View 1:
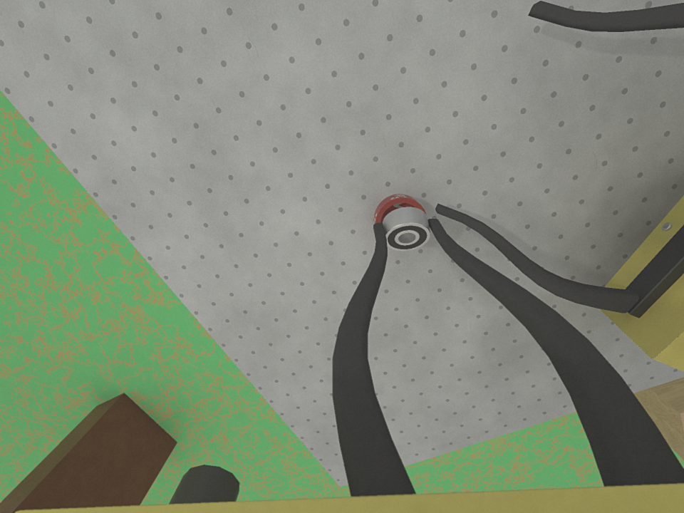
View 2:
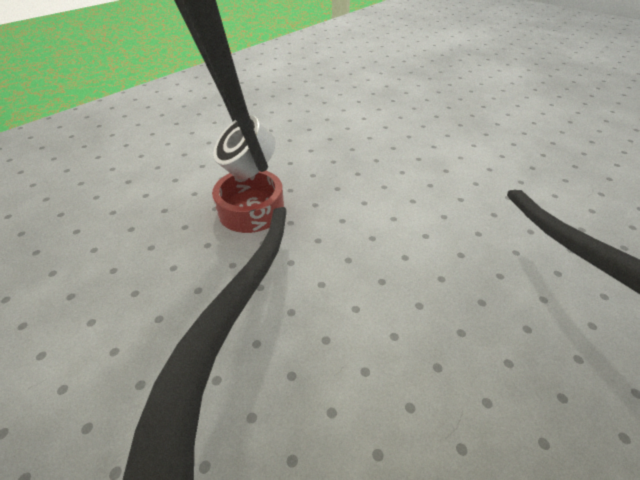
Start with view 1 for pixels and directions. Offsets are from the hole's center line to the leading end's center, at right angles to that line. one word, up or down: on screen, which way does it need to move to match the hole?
down
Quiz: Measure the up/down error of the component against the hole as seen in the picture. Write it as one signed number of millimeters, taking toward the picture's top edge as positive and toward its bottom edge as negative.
+5.1 mm
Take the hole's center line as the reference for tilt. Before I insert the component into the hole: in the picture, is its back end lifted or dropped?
Dropped
